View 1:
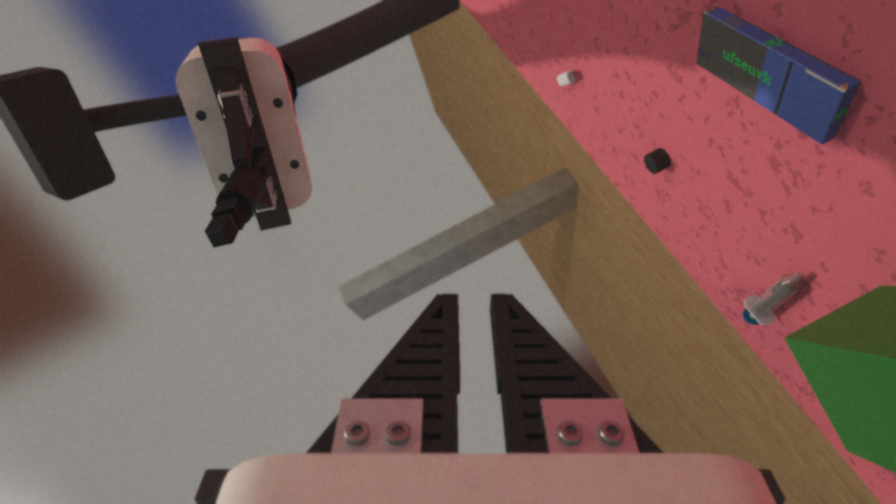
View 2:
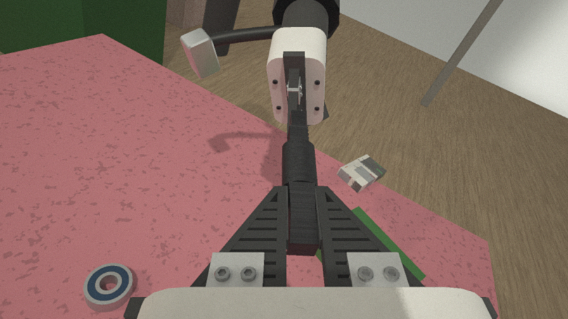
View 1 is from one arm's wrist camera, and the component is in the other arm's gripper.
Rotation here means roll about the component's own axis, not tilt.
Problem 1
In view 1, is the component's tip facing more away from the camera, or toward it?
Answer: toward
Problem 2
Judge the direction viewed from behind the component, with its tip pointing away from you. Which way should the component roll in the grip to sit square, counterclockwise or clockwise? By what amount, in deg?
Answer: counterclockwise, 7 deg
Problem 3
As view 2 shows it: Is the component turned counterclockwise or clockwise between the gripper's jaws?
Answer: clockwise
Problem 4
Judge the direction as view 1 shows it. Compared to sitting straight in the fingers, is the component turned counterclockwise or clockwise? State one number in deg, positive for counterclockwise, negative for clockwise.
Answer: 7
